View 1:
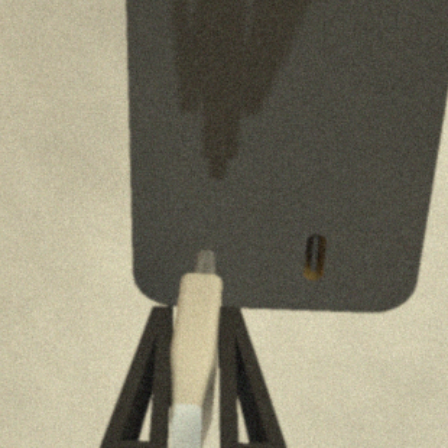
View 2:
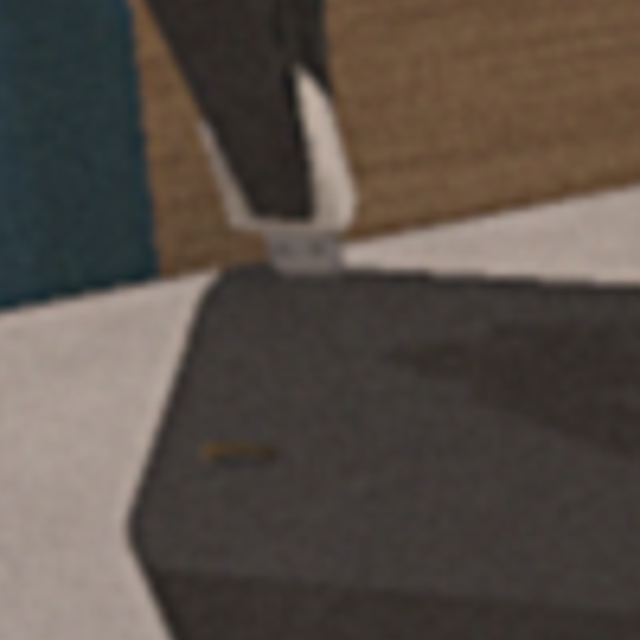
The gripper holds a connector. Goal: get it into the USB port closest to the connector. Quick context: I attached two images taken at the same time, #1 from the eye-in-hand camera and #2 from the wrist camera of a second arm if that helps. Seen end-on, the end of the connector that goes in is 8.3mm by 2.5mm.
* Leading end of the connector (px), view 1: [206, 271]
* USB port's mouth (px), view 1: [315, 257]
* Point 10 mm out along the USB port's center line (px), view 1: [320, 301]
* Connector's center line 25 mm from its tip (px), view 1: [187, 421]
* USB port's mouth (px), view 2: [239, 453]
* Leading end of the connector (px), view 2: [310, 264]
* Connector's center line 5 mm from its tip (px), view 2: [299, 229]
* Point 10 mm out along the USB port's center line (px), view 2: [219, 394]
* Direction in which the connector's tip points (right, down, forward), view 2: [0.18, 0.56, 0.81]
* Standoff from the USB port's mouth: 0.0128 m
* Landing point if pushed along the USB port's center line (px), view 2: [331, 342]
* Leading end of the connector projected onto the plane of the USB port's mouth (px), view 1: [208, 217]
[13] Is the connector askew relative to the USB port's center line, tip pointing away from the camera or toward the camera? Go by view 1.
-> Toward
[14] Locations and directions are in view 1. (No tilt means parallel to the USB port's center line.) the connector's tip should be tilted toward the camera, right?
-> no
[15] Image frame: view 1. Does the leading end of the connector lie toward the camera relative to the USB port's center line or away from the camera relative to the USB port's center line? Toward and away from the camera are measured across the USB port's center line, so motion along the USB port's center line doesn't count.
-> Toward
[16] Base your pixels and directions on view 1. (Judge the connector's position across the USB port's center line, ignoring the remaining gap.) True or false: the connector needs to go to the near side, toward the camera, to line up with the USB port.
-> False
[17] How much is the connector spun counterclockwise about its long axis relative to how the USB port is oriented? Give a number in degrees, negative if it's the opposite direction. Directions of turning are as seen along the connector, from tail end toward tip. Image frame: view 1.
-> 0
